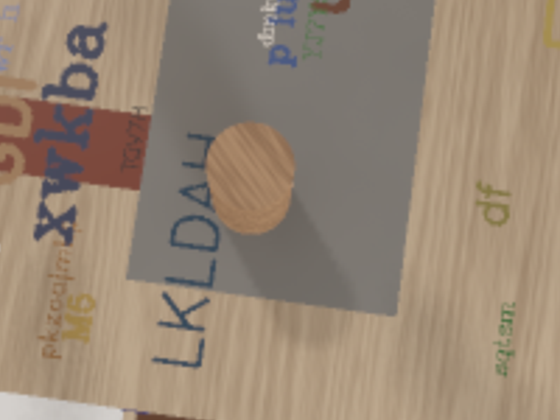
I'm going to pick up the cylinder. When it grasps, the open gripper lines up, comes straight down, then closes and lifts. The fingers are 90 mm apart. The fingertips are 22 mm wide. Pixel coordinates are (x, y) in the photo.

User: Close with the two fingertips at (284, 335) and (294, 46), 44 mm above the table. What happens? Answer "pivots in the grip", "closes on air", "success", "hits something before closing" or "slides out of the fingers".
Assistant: success
